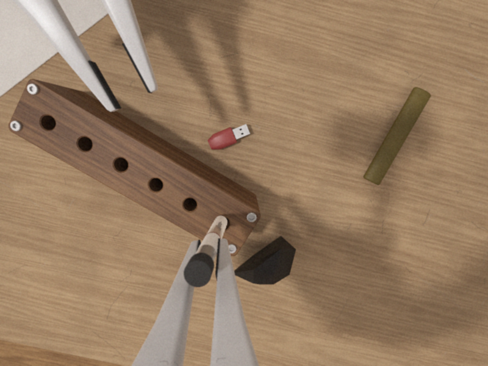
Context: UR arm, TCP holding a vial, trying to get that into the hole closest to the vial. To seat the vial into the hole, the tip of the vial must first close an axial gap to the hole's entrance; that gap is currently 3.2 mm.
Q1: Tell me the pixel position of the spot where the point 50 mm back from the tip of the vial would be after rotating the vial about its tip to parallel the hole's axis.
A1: (214, 254)

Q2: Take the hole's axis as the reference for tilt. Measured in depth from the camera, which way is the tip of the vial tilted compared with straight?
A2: Away from the camera

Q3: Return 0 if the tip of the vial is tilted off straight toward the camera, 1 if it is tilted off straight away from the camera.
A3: 1

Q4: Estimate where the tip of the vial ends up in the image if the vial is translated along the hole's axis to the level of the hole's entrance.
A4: (221, 220)

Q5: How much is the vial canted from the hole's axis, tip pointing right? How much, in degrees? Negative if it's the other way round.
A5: +3

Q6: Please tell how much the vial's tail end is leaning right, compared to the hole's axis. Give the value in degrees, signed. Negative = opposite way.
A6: -3

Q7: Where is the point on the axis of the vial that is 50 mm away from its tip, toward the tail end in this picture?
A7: (209, 246)

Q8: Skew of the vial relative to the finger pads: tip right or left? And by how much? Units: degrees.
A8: 0°

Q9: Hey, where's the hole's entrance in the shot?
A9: (223, 224)

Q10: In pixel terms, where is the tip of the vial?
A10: (220, 221)

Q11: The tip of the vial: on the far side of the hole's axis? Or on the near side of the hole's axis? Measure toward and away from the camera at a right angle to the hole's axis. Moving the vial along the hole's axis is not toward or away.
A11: Near side

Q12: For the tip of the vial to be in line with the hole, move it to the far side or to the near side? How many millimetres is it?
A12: Far side, 2 mm

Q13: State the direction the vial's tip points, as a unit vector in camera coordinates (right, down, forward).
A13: [0.04, -0.10, 0.99]

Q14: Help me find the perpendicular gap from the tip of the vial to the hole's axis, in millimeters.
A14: 3 mm
